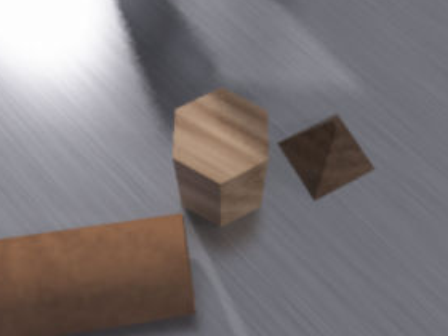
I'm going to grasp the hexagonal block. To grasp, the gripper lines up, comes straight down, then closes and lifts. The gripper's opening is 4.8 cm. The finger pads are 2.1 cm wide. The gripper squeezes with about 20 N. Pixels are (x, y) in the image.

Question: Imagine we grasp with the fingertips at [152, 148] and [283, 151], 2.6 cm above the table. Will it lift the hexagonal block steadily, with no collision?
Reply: Yes.
